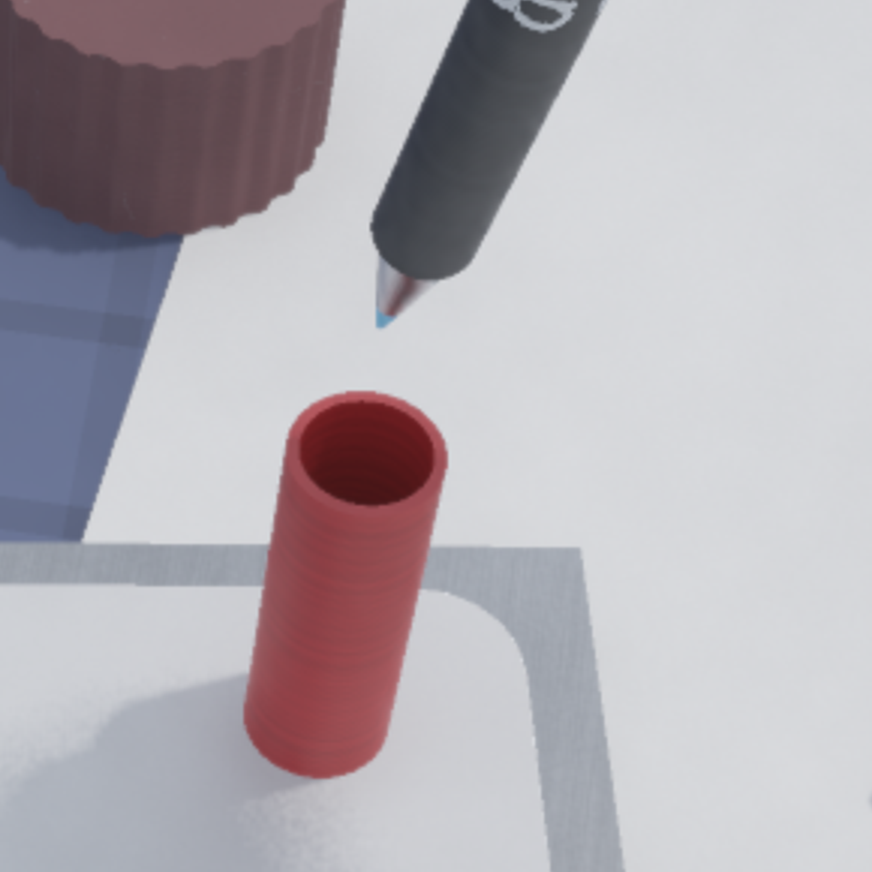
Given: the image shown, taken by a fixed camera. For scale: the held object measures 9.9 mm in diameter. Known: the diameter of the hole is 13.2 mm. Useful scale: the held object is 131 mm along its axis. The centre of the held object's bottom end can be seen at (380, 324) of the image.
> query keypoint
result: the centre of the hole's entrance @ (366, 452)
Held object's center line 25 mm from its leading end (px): (442, 194)
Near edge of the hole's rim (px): (356, 504)
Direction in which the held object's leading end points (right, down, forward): [-0.05, 0.35, 0.93]

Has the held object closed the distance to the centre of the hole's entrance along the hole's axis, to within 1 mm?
No
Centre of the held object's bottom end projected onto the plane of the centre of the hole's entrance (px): (362, 421)

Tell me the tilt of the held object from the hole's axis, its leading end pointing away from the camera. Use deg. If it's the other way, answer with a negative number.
13

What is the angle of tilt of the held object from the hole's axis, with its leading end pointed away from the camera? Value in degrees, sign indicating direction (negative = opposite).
13

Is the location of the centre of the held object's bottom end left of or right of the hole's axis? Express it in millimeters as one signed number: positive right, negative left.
-1

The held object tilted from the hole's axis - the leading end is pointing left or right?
Left

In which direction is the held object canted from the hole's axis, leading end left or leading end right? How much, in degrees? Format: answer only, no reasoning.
7 degrees left

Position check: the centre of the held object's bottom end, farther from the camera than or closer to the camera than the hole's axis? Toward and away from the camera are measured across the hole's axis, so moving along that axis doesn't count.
Farther

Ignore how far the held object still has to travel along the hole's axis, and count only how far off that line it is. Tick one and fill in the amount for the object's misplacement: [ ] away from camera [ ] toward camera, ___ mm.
Away from camera, 4 mm
